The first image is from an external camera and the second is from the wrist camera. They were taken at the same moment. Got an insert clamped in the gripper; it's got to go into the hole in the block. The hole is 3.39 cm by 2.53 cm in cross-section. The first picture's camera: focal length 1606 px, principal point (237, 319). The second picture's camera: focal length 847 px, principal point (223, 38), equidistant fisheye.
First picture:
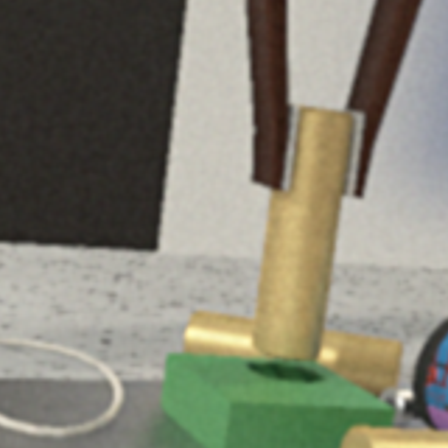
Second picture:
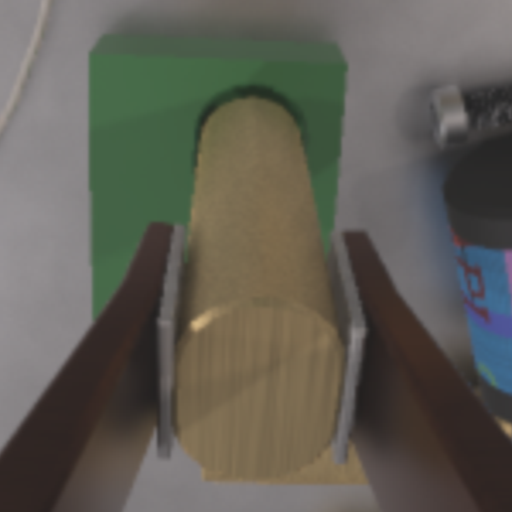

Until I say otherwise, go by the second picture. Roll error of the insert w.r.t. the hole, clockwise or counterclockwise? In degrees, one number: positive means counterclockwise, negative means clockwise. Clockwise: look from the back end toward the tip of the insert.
-0.3

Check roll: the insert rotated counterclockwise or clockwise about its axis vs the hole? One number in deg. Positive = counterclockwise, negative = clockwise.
-0.3

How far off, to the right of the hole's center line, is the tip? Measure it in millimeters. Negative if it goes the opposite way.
0
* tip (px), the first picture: (285, 352)
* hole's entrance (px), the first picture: (284, 371)
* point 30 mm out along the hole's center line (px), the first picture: (295, 292)
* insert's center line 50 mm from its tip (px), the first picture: (303, 218)
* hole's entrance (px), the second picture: (250, 154)
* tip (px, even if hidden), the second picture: (249, 161)
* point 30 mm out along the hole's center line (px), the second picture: (252, 205)
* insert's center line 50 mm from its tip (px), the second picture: (253, 262)
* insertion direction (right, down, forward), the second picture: [0.02, -0.22, 0.98]
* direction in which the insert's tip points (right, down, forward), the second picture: [0.02, -0.22, 0.98]
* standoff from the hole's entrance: 7 mm
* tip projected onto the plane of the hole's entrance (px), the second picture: (249, 151)
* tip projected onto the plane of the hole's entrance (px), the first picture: (282, 370)
